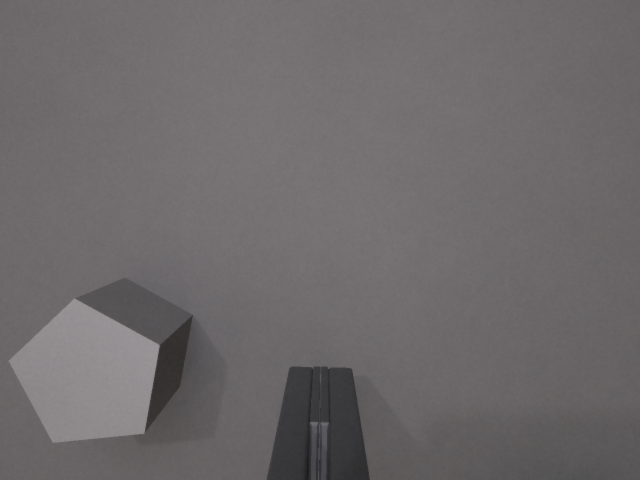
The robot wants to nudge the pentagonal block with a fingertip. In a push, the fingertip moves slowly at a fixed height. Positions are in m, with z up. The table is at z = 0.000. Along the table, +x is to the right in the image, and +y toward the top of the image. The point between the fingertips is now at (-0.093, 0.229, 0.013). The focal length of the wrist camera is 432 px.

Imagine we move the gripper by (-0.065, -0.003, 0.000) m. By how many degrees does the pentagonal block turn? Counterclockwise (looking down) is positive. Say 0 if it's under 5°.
-44

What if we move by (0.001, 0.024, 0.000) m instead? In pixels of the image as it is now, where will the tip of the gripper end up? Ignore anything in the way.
(324, 318)
